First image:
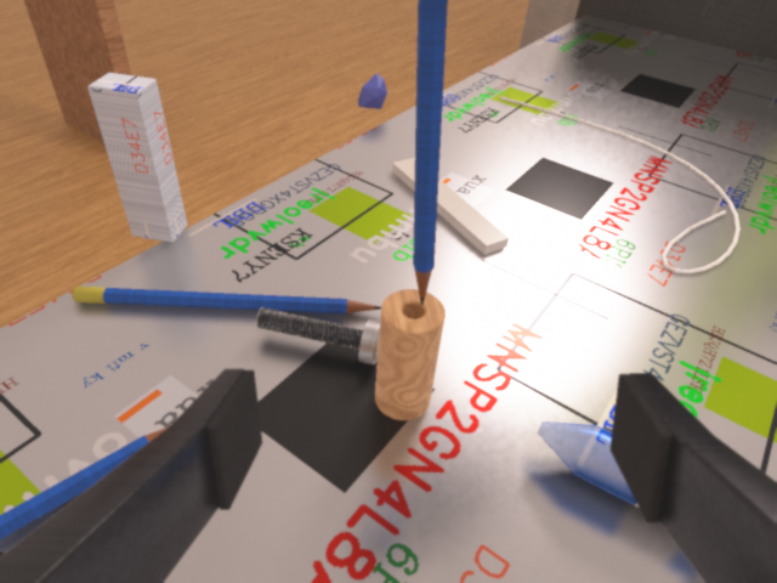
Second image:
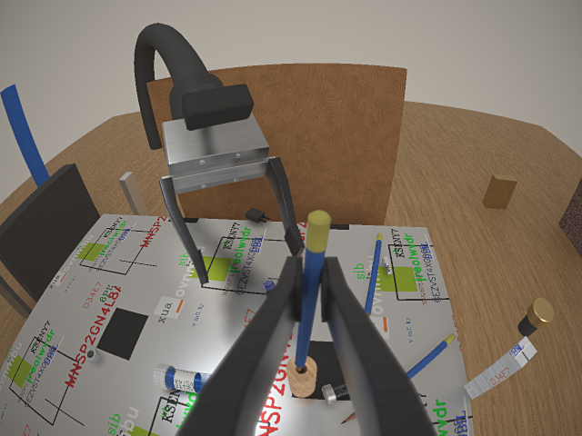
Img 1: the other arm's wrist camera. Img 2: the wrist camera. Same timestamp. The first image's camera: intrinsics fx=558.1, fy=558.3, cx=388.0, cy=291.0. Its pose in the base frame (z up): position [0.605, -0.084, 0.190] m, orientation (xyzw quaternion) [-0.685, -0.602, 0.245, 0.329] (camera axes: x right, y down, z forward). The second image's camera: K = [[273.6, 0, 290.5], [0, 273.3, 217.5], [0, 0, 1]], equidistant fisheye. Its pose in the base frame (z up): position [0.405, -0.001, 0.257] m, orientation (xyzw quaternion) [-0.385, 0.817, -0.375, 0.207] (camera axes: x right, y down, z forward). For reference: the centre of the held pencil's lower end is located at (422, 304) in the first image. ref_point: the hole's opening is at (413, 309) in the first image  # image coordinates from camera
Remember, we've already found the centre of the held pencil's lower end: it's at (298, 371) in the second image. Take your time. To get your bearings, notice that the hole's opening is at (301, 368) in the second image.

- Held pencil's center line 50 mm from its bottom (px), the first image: (426, 182)
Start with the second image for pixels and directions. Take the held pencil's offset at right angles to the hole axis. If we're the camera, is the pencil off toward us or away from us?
toward us
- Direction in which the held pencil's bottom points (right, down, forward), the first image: [0.01, 0.76, 0.65]
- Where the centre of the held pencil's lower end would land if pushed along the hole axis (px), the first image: (421, 307)
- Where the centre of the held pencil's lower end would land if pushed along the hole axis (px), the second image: (298, 371)
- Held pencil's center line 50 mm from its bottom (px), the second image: (303, 344)
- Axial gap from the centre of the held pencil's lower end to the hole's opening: 0.0012 m
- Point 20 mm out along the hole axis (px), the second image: (300, 359)
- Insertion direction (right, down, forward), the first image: [-0.06, 0.75, 0.66]
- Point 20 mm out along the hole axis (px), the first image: (419, 267)
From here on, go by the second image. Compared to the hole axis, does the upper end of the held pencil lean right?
Yes
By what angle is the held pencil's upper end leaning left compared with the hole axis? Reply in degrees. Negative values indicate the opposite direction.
-4
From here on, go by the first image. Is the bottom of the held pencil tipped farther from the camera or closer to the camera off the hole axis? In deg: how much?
Closer, 1°
